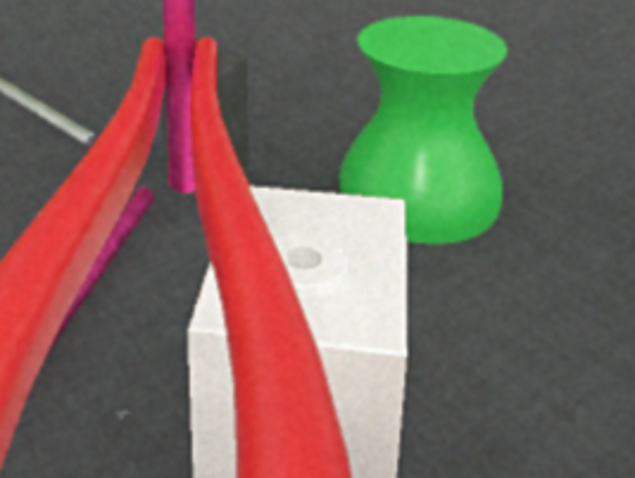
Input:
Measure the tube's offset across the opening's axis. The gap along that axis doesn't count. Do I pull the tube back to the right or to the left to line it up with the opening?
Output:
right
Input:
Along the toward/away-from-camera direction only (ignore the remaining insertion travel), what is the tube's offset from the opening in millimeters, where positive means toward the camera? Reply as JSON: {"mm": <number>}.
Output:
{"mm": -18.5}
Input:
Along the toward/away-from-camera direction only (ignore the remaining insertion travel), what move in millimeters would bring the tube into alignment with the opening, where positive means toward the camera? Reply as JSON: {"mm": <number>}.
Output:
{"mm": 18.5}
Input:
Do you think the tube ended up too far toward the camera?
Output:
No
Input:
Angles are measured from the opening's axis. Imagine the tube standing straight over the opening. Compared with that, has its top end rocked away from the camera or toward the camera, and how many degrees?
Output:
Toward the camera, 1.8 degrees.
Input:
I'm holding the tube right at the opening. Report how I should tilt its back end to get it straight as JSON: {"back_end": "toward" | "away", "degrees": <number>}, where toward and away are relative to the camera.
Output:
{"back_end": "away", "degrees": 1.8}
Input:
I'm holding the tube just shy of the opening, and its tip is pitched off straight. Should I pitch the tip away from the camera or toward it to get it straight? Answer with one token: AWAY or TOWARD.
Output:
TOWARD
